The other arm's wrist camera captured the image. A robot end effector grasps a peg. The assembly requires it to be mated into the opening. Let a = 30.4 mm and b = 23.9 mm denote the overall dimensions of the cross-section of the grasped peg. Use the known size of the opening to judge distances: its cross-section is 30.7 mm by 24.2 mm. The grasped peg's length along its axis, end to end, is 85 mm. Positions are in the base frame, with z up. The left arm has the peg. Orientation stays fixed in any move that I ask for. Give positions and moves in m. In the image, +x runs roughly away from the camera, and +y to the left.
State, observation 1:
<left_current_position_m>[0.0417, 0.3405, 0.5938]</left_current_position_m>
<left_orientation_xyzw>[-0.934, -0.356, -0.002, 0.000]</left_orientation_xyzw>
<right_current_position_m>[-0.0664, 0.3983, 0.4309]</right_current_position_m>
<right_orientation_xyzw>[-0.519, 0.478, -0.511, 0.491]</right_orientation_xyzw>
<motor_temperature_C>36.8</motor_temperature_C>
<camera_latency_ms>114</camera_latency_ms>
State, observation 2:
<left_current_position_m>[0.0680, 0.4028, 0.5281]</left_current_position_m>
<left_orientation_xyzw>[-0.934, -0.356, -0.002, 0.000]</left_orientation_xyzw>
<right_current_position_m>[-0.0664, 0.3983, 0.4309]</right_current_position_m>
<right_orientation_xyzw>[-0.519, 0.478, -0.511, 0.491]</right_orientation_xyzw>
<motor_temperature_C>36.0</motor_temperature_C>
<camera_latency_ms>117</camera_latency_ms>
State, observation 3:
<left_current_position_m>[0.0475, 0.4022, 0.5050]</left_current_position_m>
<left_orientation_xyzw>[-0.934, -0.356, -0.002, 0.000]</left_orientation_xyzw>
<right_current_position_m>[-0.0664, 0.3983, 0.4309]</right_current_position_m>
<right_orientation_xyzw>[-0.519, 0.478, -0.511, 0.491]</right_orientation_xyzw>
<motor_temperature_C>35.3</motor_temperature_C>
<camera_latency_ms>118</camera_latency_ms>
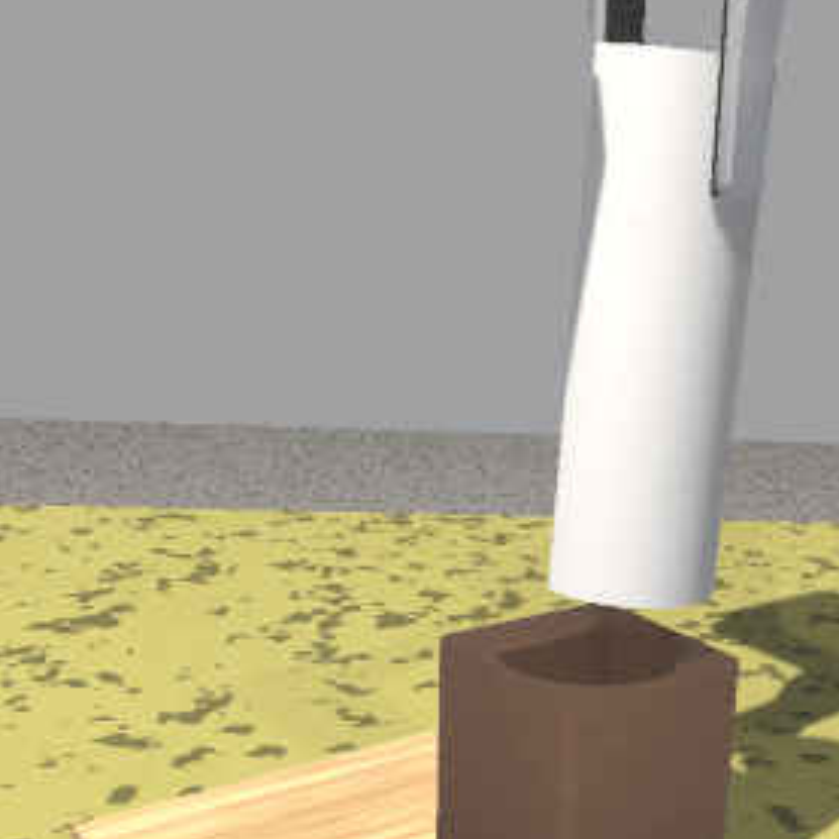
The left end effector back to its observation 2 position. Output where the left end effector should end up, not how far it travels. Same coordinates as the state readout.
[0.0680, 0.4028, 0.5281]
